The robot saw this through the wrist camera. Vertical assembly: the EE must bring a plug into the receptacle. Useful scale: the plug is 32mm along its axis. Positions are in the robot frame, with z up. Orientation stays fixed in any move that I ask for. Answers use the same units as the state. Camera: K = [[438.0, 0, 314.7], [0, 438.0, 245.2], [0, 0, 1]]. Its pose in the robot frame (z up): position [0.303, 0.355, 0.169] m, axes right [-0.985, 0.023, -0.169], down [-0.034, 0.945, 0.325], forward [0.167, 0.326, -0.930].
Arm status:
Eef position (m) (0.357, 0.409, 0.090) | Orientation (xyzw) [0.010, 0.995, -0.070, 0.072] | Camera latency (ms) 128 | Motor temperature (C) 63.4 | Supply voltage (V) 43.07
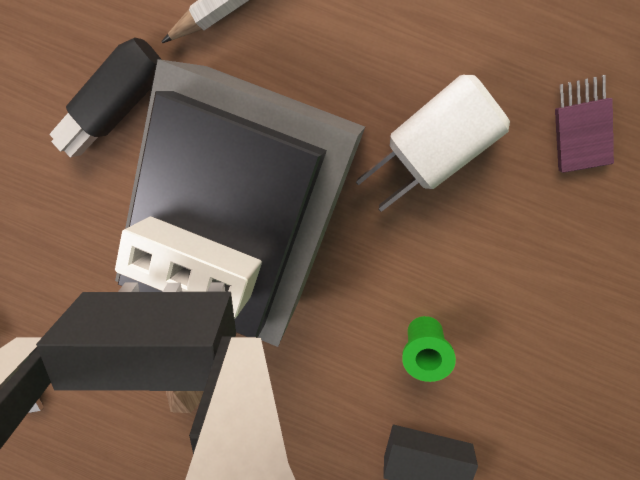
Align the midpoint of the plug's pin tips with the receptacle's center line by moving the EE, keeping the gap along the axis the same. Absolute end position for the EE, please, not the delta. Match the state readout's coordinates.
(0.357, 0.407, 0.090)
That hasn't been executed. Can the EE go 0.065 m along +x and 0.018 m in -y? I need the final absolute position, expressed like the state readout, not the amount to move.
(0.422, 0.391, 0.090)
